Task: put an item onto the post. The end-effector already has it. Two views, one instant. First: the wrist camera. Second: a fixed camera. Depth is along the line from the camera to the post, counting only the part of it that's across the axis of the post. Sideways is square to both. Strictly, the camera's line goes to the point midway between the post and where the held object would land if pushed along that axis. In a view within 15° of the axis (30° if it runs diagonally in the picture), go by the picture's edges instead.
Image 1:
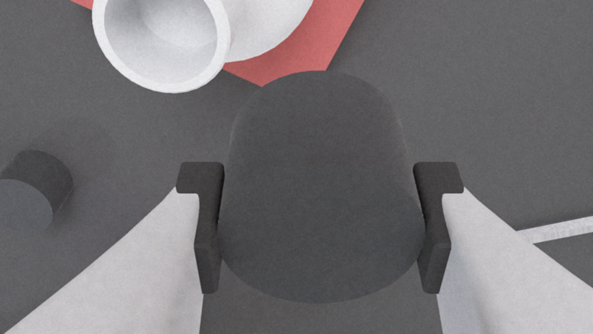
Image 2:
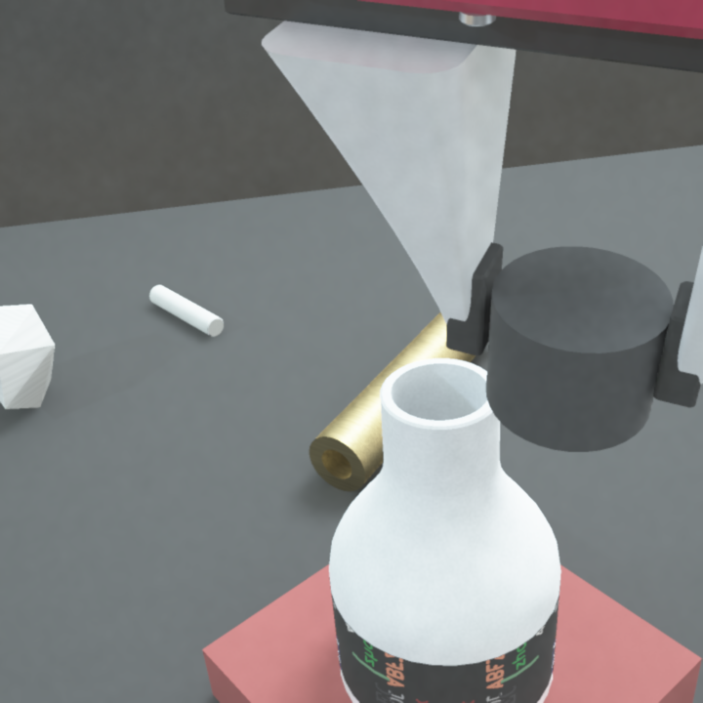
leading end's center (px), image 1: x=316, y=143
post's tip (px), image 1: x=160, y=31
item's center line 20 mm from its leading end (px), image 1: x=319, y=225
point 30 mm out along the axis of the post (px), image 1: x=105, y=108
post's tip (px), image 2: x=439, y=390
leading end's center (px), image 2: x=567, y=394
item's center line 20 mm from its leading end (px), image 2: x=579, y=310
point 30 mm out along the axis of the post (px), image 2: x=437, y=271
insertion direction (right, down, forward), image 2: [0.07, 0.84, 0.54]
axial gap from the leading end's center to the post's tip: 15.7 mm
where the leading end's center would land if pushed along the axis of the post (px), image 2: x=562, y=458
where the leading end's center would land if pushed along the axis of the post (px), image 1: x=319, y=101
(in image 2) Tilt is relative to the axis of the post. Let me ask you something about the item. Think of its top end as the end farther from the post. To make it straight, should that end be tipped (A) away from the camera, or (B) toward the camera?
A
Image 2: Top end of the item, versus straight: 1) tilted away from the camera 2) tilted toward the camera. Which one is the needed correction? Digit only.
1
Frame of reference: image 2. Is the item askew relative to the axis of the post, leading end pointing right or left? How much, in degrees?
left, 2 deg
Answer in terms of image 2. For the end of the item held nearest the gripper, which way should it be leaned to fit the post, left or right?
left
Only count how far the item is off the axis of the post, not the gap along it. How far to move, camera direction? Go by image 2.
21.8 mm away from the camera.
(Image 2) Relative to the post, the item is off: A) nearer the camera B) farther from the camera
A
